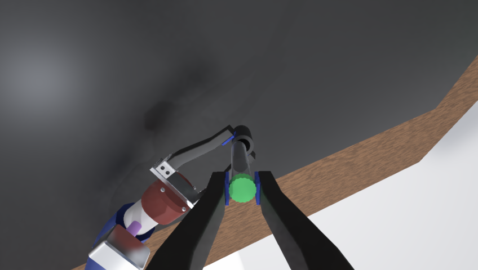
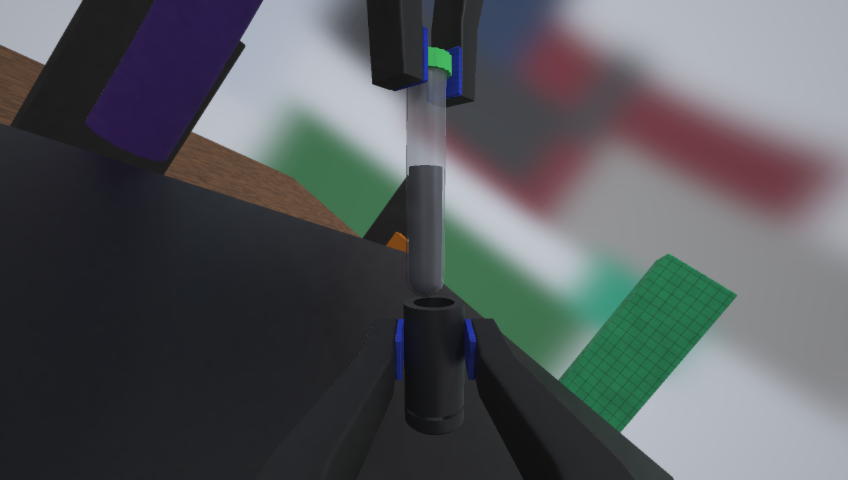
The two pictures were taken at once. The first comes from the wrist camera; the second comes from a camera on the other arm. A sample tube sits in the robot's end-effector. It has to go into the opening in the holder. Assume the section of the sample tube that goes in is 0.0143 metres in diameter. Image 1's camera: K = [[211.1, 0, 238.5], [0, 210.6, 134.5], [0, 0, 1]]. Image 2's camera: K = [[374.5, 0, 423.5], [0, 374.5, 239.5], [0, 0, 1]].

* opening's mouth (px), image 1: (242, 145)
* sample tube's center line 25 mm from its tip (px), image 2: (425, 229)

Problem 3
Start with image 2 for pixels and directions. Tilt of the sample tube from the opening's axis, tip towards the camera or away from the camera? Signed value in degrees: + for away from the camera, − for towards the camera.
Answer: 0

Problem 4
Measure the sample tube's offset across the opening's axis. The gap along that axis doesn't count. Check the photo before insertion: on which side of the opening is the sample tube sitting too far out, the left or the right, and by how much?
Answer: The left, 3.3 mm

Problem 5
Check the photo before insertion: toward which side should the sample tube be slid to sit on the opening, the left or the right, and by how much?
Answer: The right, 3.3 mm

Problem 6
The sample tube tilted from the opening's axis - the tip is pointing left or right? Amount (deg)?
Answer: 1 deg left
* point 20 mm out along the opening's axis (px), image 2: (433, 250)
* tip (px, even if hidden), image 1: (238, 146)
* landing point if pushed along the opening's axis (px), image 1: (238, 145)
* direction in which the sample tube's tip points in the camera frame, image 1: [-0.03, -0.27, 0.96]
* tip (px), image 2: (425, 296)
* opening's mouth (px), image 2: (433, 302)
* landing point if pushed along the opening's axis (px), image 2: (425, 304)
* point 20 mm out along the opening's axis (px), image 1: (243, 152)
